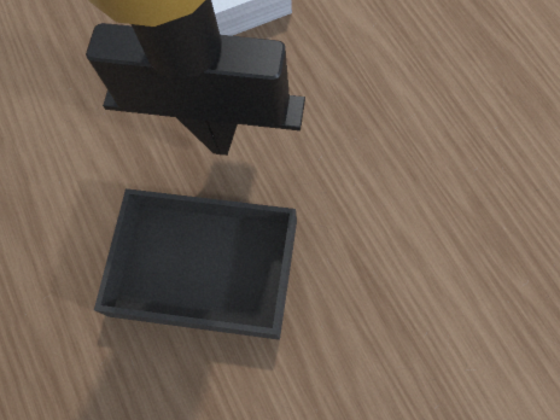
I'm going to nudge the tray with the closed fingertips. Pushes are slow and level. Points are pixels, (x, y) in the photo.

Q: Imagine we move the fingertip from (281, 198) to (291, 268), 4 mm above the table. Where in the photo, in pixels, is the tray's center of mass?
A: (202, 264)

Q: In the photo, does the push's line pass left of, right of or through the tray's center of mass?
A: Right of it

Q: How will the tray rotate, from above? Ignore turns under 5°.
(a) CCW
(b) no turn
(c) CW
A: c
